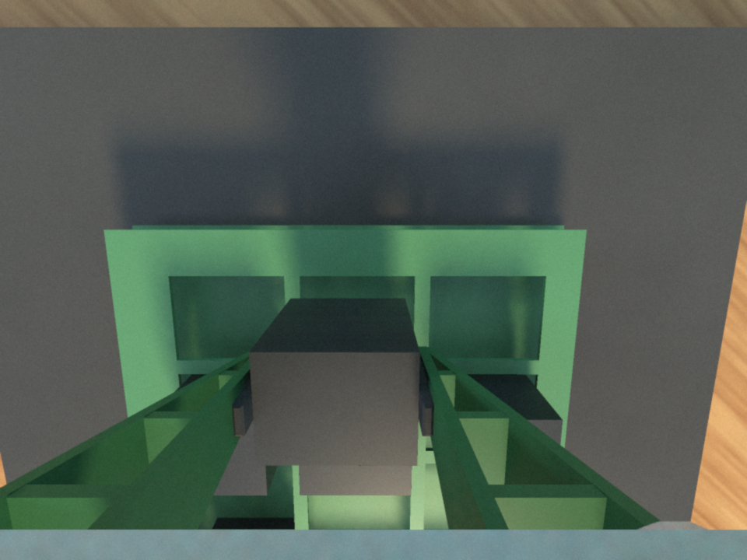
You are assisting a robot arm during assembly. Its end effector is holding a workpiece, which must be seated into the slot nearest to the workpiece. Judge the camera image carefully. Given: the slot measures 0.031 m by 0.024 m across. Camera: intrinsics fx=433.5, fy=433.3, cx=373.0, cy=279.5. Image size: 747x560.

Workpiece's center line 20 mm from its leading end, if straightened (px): [342, 373]
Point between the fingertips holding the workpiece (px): [343, 358]
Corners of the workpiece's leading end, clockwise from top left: [290, 298], [405, 298], [403, 377], [293, 377]
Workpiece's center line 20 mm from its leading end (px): [342, 373]

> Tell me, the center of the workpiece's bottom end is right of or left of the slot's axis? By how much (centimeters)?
Left, 0.16 cm

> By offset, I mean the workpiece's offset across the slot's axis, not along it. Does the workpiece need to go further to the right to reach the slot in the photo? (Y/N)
Y
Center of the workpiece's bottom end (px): [348, 338]
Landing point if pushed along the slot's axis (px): [351, 321]
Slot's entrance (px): [357, 319]

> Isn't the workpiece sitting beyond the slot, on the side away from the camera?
Yes
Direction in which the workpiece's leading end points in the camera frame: [0.00, -0.21, 0.98]
